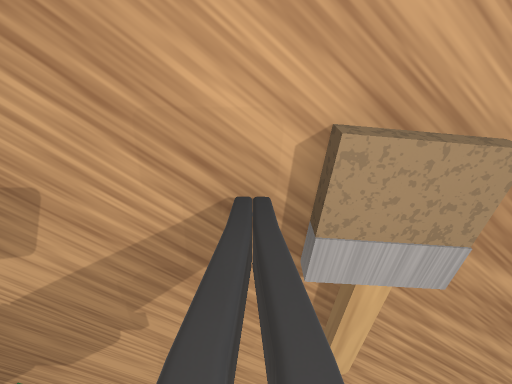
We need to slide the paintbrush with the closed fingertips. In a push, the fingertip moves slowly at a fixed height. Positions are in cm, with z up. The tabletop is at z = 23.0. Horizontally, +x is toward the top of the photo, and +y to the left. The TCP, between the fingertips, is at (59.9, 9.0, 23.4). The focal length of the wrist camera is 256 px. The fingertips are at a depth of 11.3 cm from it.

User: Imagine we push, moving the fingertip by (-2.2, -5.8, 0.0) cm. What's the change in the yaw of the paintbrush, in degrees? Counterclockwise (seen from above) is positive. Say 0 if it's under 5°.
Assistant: 0
